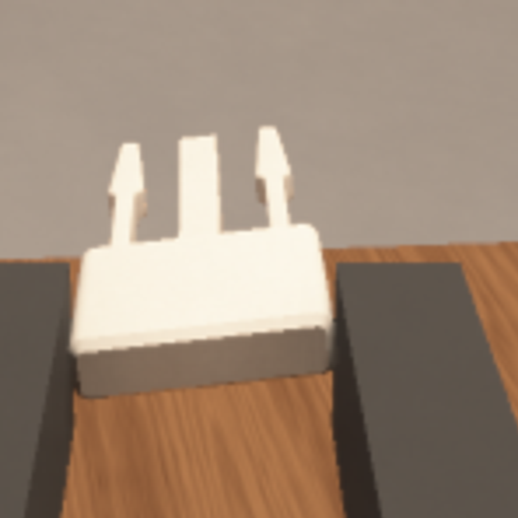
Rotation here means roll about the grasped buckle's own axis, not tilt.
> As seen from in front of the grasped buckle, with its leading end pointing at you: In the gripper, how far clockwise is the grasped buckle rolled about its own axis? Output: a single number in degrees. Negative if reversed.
+7
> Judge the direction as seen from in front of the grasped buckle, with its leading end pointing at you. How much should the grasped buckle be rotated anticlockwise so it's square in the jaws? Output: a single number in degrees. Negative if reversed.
+7
